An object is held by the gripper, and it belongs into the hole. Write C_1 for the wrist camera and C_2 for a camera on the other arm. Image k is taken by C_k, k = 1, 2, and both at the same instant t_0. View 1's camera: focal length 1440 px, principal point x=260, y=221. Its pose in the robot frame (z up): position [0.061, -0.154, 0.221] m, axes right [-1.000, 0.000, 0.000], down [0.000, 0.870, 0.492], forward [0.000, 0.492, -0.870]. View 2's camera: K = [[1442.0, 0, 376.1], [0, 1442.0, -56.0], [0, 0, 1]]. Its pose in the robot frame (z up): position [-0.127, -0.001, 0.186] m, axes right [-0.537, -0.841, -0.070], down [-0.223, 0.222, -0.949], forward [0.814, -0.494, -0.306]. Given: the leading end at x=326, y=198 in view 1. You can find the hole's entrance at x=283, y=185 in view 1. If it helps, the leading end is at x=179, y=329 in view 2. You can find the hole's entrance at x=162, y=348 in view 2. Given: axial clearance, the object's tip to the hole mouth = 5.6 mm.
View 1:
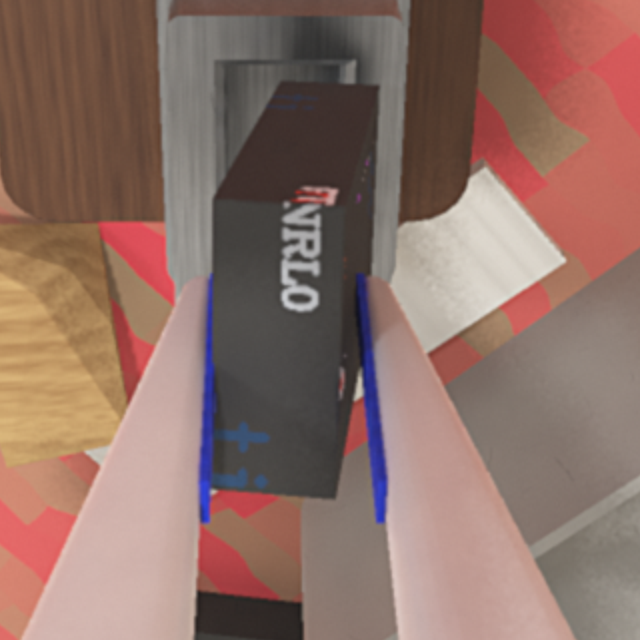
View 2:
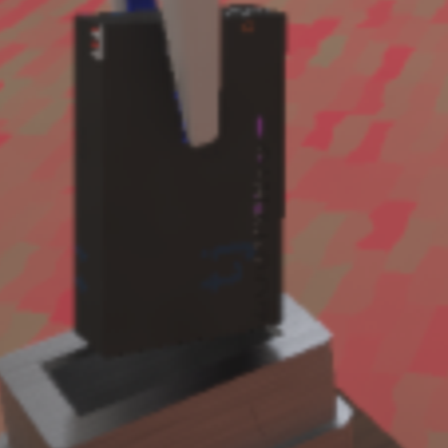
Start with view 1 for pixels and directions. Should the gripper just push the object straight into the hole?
No. Tilt the object's back end 7° to the right and 12° away from the viewer, pivoting on its leading end. Shift the object 5.2 mm to the left. Then guide it straight in.

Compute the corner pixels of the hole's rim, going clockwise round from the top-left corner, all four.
x=223, y=68, x=346, y=68, x=339, y=292, x=226, y=292

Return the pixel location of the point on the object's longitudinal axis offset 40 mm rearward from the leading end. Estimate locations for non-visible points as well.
x=286, y=321

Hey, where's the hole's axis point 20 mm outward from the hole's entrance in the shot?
x=286, y=267

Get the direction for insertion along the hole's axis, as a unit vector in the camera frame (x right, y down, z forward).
[0.00, -0.49, 0.87]

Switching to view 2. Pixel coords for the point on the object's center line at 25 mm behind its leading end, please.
x=180, y=166

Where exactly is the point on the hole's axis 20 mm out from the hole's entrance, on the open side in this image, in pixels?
x=147, y=233

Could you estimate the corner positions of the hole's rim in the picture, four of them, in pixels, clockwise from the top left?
x=47, y=364, x=233, y=293, x=276, y=333, x=83, y=411

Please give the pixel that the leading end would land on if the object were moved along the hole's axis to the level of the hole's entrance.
x=184, y=361

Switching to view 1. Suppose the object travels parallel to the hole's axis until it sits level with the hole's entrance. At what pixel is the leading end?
x=324, y=176
